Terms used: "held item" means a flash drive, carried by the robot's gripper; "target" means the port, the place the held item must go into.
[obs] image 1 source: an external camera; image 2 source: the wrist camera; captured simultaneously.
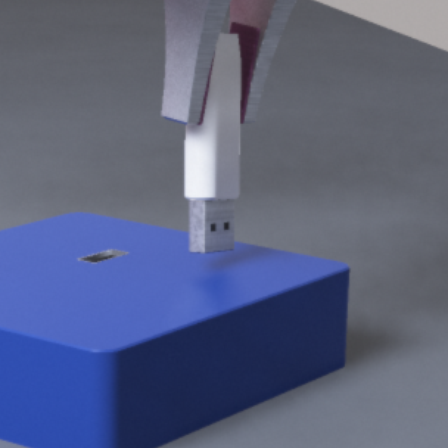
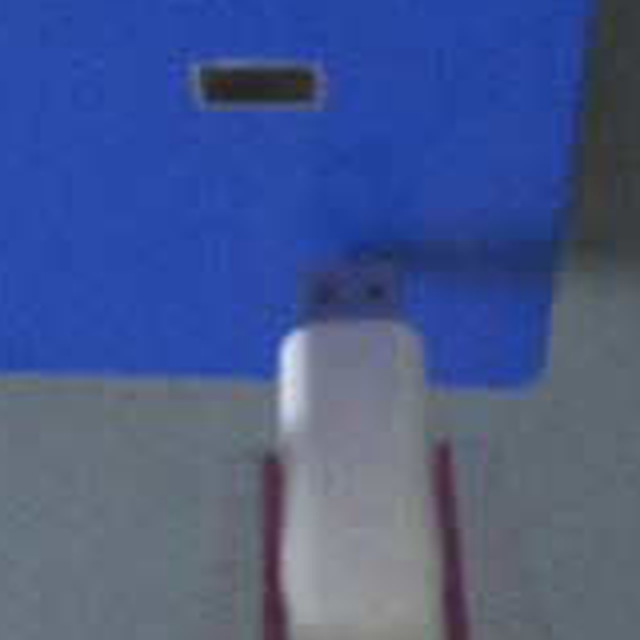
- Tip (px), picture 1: [211, 251]
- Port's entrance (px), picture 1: [103, 256]
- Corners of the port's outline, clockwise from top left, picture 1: [78, 259], [111, 249], [128, 253], [94, 262]
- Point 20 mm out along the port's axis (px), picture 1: [103, 171]
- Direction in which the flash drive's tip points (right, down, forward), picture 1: [-0.01, 0.98, 0.19]
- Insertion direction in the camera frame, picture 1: [-0.03, 0.94, 0.33]
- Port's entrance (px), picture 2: [257, 84]
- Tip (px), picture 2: [349, 276]
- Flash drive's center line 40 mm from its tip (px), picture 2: [362, 559]
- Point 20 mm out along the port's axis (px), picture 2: [228, 215]
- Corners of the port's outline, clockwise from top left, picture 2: [195, 66], [316, 66], [318, 103], [201, 102]
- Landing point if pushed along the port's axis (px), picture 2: [351, 254]
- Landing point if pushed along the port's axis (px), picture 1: [211, 266]

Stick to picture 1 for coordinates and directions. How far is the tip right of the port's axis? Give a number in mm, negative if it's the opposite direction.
24.9

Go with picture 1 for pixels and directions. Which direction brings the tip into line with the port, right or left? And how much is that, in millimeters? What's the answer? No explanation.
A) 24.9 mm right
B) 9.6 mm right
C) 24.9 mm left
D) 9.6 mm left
C

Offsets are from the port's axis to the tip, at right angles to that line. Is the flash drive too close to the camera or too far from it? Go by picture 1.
Too close

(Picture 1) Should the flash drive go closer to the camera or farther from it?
Farther

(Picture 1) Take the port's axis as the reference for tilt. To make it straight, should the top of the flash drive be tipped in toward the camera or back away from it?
It should be tipped 8.4 degrees in toward the camera.

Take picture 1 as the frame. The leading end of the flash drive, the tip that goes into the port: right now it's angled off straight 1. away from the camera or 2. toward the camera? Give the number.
2

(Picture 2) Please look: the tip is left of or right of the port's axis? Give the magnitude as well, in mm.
Right, 13.1 mm
